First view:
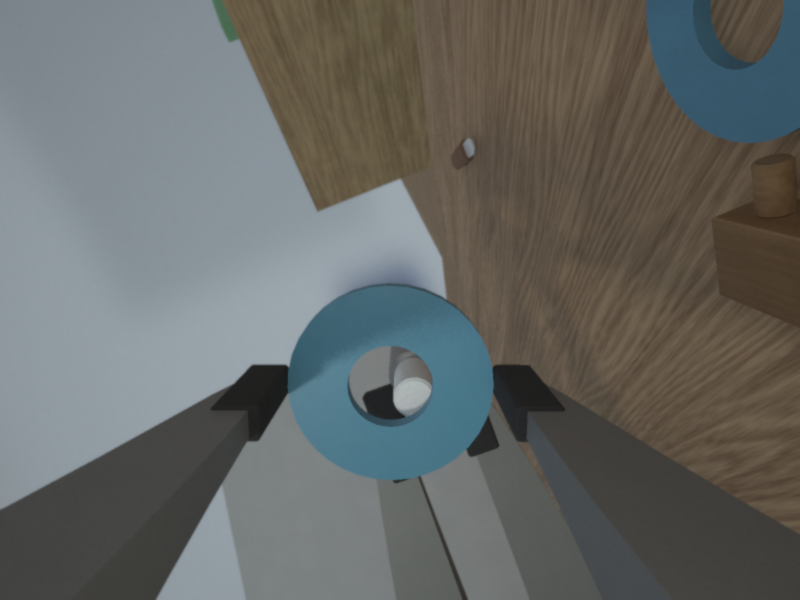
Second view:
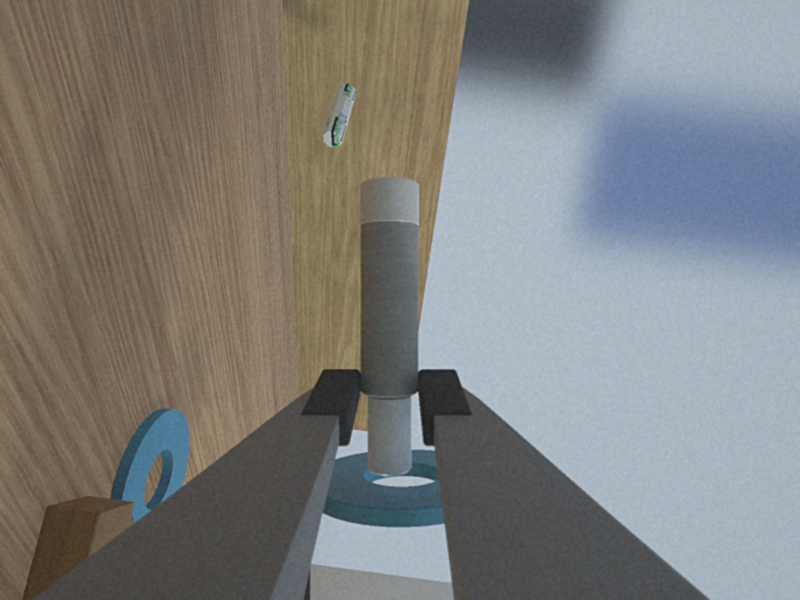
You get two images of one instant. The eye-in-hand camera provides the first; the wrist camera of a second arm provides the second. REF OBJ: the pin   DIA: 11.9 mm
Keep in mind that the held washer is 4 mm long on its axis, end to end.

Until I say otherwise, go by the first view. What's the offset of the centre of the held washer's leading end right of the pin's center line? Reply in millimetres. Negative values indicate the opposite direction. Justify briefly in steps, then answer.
Leading end at [390, 381], pin at [414, 398]
Gap along the axis ≈ 3.8 mm
Pushed straight on, it lands at [391, 376]
Its miss has a component of 23.3 px left
Scale that way ≈ 3.59 px/mm
Offset = 23.3 / 3.59 = 6.5 mm
Answer: -6.5
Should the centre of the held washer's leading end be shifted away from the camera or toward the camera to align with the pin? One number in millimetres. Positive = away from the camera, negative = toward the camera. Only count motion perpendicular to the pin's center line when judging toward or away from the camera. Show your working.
The first view: leading end at [390, 381], pin at [414, 398]
The second view: leading end at [403, 473], pin at [389, 469]
Let g be the gap along the axis, d the offset away from the first view's camera, and s the offset to the right in the first view
s ≈ -6.5 mm
In the first view it looks -5.1 mm out along the axis: 0.36 g + 0.93 d + 0.06 s = -5.1
In the second view it looks 1.0 mm out along the axis: 0.95 g + 0.3 d + 0.1 s = 1.0
Solving: g = 3.8 mm, d = -6.5 mm
Answer: 6.5
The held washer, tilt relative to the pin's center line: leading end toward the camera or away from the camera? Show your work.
If it were straight, the held washer would be seen about 19° from end-on
It's seen about 21° from end-on
Its rear end leans 21 - 19 = 2° away from the camera, so its leading end points toward the camera
Answer: toward
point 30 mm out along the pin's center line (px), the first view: [417, 448]
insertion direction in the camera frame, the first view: [0.00, -0.18, 0.98]
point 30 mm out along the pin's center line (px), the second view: [389, 581]
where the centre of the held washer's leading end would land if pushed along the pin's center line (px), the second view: [403, 460]
